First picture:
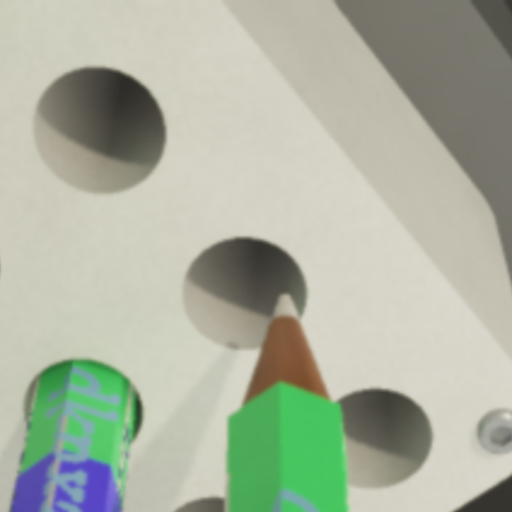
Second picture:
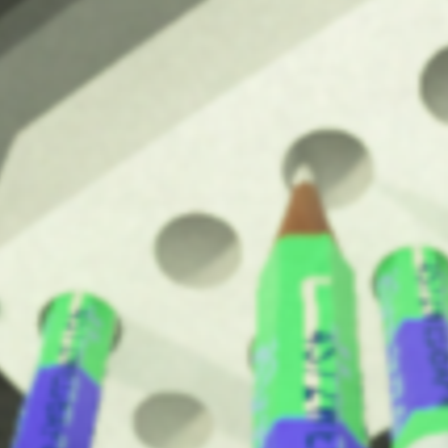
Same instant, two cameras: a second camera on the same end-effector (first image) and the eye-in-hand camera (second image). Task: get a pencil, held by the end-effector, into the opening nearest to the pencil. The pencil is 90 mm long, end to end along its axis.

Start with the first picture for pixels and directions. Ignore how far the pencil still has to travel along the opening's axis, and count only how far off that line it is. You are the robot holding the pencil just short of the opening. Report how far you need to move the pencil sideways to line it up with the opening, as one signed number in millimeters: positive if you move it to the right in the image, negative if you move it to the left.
-3.9 mm

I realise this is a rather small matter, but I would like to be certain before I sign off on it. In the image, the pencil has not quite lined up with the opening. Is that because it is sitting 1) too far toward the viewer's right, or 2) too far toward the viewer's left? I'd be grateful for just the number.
1

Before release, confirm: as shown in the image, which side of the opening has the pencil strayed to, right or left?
Right

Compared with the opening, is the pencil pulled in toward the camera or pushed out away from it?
Pulled in

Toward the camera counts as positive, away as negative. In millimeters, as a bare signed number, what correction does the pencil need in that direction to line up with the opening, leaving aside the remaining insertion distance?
-3.5
